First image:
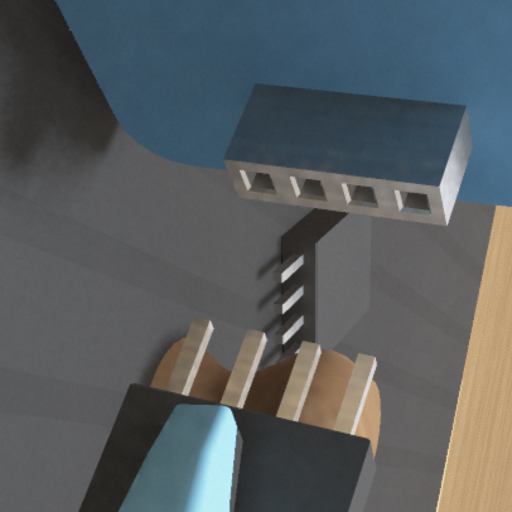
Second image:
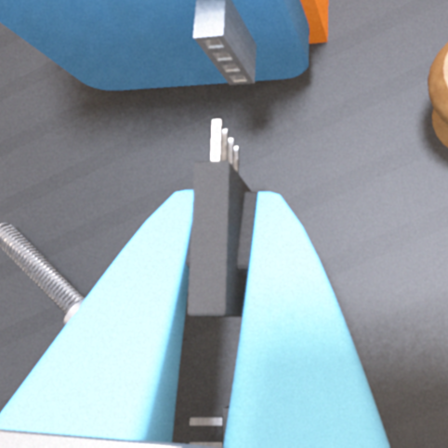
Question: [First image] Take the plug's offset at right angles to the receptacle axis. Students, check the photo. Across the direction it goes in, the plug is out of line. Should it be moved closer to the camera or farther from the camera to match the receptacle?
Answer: Closer
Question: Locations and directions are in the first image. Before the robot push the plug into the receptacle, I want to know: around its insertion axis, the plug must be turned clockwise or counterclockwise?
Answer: Counterclockwise
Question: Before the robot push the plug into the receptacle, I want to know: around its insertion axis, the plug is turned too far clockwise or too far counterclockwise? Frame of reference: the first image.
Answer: Too far clockwise
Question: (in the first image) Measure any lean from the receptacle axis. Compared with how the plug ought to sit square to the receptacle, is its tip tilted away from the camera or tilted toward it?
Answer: Toward it
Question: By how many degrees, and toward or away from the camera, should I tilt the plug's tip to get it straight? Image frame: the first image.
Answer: 2 degrees, away from the camera.
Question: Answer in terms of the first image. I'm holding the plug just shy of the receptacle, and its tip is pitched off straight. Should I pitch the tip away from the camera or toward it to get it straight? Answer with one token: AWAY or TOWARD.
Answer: AWAY
